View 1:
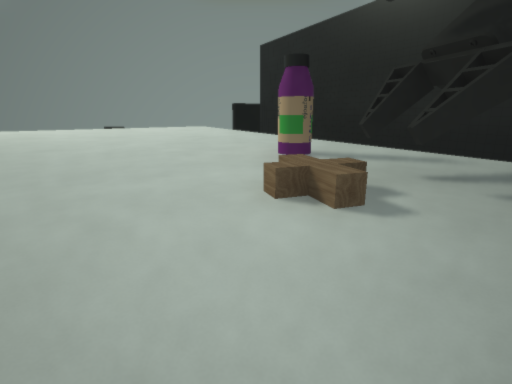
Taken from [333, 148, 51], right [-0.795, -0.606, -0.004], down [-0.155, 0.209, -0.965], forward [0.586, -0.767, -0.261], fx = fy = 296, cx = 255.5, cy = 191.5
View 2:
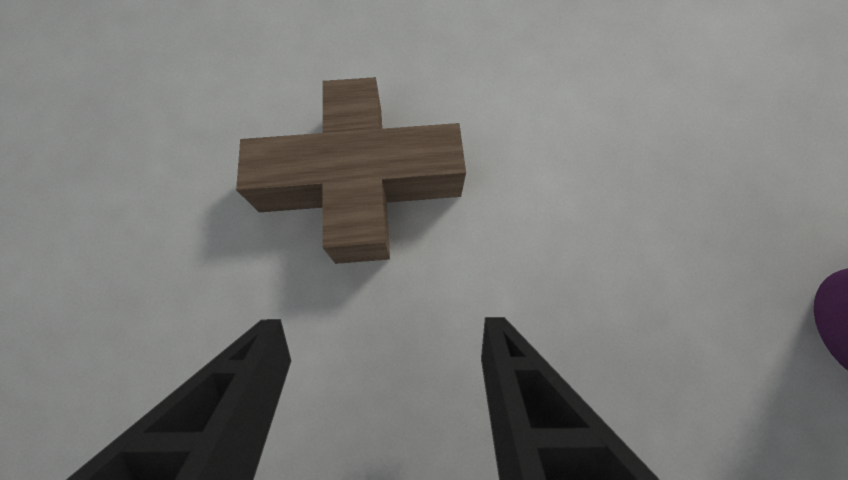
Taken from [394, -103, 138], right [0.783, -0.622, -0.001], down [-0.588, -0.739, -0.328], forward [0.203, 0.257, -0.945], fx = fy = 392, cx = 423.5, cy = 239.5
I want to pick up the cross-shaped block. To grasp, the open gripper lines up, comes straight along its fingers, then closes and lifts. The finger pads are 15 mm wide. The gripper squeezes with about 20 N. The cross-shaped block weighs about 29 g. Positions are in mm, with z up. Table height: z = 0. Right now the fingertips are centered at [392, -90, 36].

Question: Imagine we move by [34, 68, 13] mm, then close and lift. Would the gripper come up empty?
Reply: Yes.
